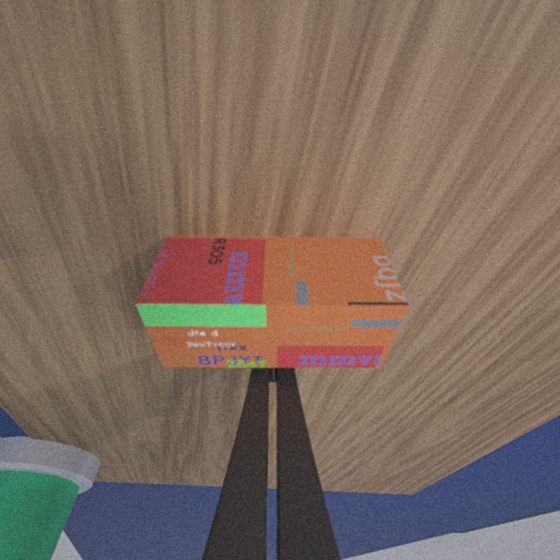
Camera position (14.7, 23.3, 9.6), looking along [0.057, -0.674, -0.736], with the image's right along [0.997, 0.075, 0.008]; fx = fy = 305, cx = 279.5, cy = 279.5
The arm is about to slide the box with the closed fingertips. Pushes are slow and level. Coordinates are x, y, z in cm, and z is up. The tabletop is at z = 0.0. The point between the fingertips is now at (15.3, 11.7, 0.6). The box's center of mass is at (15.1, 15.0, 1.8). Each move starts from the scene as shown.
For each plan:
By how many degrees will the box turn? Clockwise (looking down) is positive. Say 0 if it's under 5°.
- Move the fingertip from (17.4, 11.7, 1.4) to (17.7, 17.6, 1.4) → -55
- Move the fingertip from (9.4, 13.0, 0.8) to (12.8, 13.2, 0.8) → -6
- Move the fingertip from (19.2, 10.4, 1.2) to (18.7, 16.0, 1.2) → -36
